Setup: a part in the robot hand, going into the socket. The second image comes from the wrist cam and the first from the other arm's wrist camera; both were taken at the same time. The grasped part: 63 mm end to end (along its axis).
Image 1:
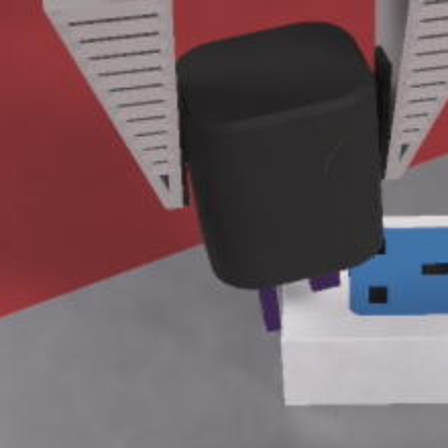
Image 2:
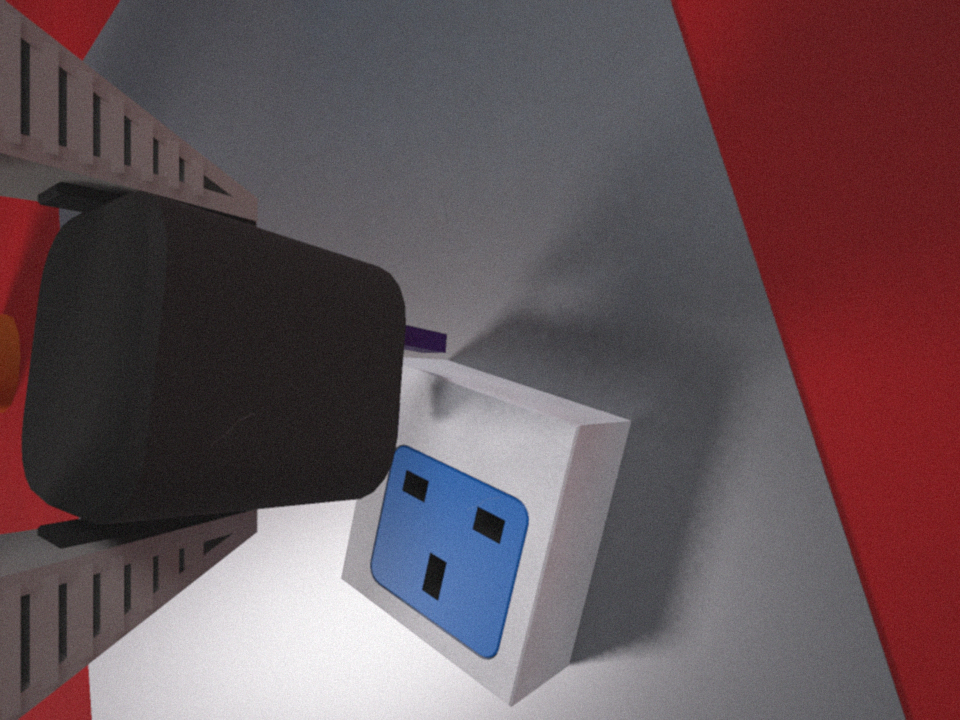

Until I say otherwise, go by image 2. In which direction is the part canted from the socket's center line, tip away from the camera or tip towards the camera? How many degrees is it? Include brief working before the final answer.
Tip at (396, 387)
50 mm back along its center line: (169, 363)
If it were straight, that would be at (165, 384)
The difference has a component of 5.1 px towards the camera
At about 3.15 px/mm, that's 5.1 / 3.15 = 1.6 mm
Its tail end leans asin(1.6 / 50) = 2° that way, so its tip points away from the camera
So: Away, 2 degrees
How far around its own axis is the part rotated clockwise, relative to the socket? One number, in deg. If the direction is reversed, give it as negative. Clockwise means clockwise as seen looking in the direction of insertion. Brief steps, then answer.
Across its tip, its midline runs from (392, 438) to (400, 336)
Matched to the socket, that would run from (384, 436) to (409, 337)
So it's rolled about 14° counterclockwise
So: -14
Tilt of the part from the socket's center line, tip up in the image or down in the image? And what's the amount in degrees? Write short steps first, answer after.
Tip at (396, 387)
50 mm back along its center line: (169, 363)
If it were straight, that would be at (165, 384)
The difference has a component of 19.6 px up in the image
At about 6.25 px/mm, that's 19.6 / 6.25 = 3.1 mm
Its tail end leans asin(3.1 / 50) = 4° that way, so its tip points down in the image
So: Down, 4 degrees
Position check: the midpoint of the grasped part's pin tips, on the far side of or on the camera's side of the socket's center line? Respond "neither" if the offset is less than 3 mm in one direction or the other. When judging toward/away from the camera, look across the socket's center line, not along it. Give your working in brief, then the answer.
Image 2: tip at (396, 387), socket at (441, 544)
Image 1: tip at (298, 292), socket at (411, 269)
Let g be the gap along the axis, d the offset away from image 2's camera, and s the offset downward in image 2
s ≈ -35.7 mm
In image 2 it looks 0.7 mm out along the axis: 0.69 g + 0.71 d + 0.14 s = 0.7
In image 1 it looks -6.7 mm out along the axis: 0.8 g - 0.52 d + 0.29 s = -6.7
Solving: g = 6.0 mm, d = 2.2 mm
So: neither
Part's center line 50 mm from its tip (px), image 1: (275, 121)
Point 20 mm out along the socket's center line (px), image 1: (414, 207)
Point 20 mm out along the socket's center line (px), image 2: (372, 565)
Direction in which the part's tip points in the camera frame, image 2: [0.60, 0.10, 0.79]
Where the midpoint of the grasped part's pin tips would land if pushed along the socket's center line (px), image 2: (415, 387)
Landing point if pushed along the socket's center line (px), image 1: (299, 310)
